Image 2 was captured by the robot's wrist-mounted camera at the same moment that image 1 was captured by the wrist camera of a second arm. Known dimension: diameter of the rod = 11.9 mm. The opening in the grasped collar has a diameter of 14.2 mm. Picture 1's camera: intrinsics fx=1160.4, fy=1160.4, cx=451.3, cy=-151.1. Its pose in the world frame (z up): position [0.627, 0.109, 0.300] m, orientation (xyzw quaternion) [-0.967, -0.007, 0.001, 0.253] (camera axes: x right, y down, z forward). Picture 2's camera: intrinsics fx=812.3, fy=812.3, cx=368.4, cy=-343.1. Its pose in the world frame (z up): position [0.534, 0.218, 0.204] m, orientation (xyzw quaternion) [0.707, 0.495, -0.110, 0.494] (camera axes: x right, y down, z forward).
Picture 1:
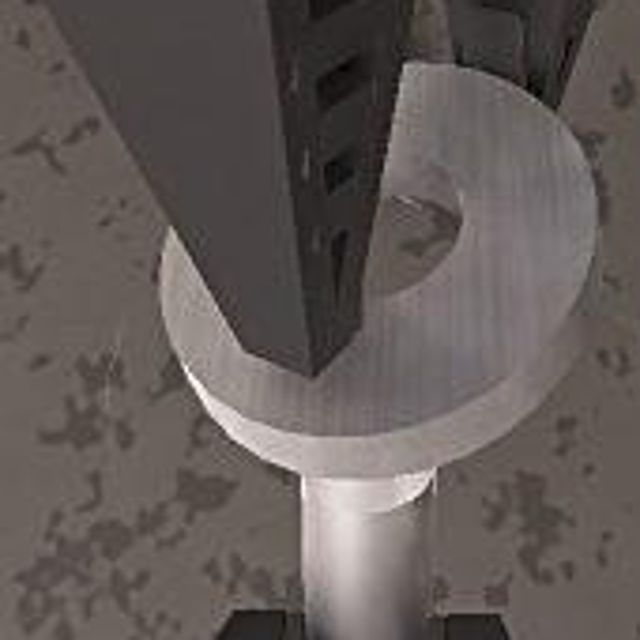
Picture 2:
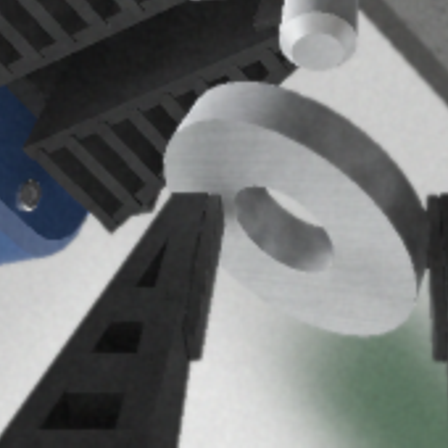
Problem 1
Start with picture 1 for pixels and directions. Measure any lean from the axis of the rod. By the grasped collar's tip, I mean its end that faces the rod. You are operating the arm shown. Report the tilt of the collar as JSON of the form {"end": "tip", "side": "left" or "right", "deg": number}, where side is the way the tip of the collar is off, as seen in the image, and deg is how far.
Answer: {"end": "tip", "side": "right", "deg": 12}
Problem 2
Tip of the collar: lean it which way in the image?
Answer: Left
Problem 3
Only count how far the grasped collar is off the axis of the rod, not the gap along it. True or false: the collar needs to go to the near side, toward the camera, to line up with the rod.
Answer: False
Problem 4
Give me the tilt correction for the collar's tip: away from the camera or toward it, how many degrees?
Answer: Toward the camera, 20°
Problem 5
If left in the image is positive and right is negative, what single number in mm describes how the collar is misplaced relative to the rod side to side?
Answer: -1.9 mm
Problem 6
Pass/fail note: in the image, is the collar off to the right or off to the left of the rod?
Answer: Off to the right
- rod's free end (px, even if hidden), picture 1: [368, 441]
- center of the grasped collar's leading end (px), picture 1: [390, 266]
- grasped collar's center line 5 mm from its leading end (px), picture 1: [378, 228]
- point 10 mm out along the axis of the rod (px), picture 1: [368, 342]
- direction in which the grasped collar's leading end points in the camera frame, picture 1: [0.17, 0.82, 0.55]
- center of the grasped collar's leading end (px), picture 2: [304, 186]
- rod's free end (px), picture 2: [317, 52]
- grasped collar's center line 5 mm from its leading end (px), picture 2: [286, 223]
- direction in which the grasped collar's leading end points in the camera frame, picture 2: [0.39, -0.37, 0.84]
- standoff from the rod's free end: 18.6 mm
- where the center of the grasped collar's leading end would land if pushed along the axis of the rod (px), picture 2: [314, 65]
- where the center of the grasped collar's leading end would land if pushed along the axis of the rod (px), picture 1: [391, 456]
